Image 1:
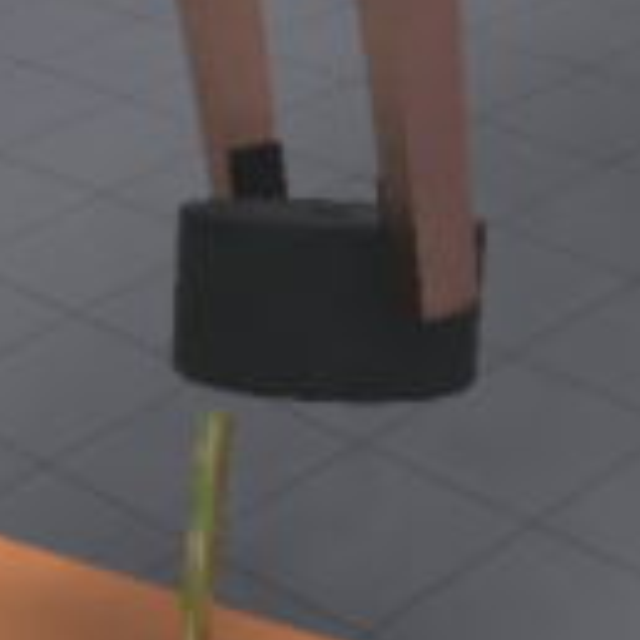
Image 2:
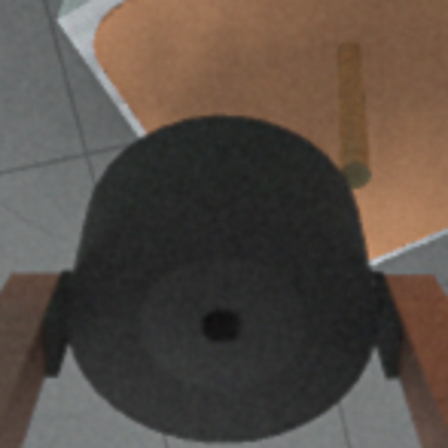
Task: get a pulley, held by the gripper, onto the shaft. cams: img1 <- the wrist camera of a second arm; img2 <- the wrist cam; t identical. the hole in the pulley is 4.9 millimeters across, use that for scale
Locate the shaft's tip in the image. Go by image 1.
[217, 412]

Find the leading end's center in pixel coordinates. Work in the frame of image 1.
[323, 376]

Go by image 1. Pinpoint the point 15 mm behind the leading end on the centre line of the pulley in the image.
[330, 250]

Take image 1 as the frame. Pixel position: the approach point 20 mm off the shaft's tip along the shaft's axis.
[234, 254]

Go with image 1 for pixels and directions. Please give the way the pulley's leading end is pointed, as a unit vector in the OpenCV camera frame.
[-0.08, 0.96, 0.28]

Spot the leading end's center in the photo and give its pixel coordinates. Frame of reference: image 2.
[222, 237]

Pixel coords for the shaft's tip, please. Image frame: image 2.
[355, 175]

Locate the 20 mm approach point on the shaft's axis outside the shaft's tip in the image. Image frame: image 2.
[360, 261]

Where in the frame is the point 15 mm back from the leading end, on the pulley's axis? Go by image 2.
[221, 304]

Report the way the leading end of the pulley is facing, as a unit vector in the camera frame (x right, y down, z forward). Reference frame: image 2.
[0.02, -0.51, 0.86]

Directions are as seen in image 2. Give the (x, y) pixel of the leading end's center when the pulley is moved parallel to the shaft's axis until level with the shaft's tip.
[227, 201]

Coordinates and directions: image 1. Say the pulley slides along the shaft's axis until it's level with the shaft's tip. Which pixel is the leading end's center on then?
[314, 448]

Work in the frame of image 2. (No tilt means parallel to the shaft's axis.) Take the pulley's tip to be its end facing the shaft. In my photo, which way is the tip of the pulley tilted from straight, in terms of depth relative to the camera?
Away from the camera

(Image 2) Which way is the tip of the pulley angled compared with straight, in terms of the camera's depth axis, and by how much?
Away from the camera, 2°

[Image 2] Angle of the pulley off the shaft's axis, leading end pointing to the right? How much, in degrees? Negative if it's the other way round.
-4

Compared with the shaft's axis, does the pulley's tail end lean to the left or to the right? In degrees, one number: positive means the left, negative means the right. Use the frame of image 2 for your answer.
-4

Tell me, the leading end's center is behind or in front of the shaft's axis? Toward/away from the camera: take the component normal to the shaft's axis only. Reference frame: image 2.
Behind

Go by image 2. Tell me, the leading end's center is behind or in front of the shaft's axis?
Behind

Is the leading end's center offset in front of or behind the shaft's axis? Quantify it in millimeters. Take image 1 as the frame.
In front, 12.9 mm
